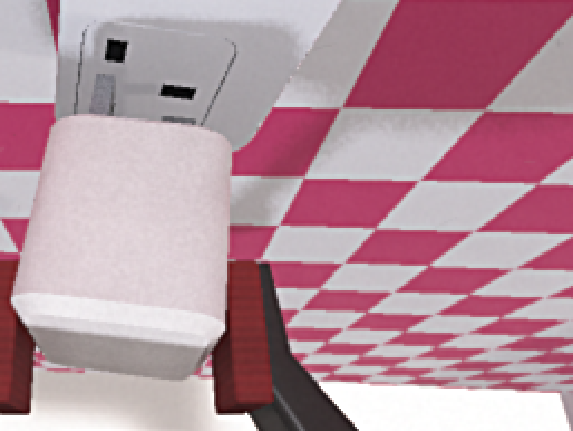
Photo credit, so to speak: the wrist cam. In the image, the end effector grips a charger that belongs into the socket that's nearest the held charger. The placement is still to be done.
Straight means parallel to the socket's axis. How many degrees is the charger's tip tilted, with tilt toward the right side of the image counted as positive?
4°

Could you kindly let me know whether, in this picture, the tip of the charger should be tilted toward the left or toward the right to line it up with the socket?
The tip should be tilted toward the left.

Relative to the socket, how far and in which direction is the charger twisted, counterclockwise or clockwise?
It's twisted 8° counterclockwise.

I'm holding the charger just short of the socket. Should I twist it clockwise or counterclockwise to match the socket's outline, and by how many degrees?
Clockwise, 8 degrees.

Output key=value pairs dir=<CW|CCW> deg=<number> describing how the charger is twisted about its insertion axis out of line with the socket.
dir=CCW deg=8
